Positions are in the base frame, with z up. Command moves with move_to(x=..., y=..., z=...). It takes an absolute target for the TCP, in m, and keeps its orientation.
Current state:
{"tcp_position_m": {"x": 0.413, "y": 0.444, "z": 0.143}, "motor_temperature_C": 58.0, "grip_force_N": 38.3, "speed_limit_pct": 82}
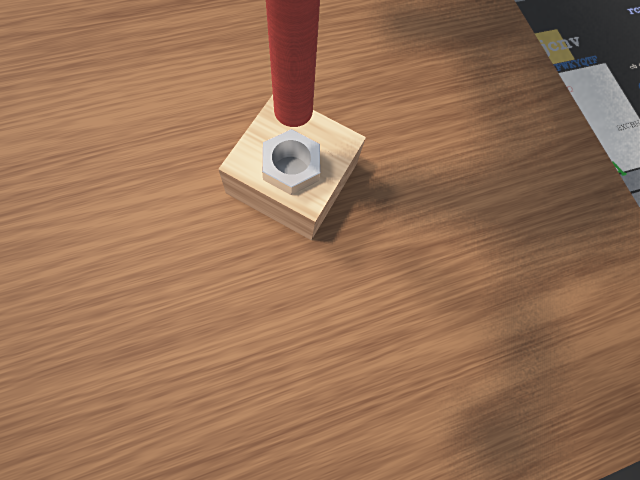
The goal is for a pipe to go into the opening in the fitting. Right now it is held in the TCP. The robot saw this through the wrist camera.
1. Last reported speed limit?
82%
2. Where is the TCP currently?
{"x": 0.413, "y": 0.444, "z": 0.143}
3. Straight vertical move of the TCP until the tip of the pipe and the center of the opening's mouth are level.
move_to(x=0.413, y=0.444, z=0.107)
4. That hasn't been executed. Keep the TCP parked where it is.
move_to(x=0.413, y=0.444, z=0.143)
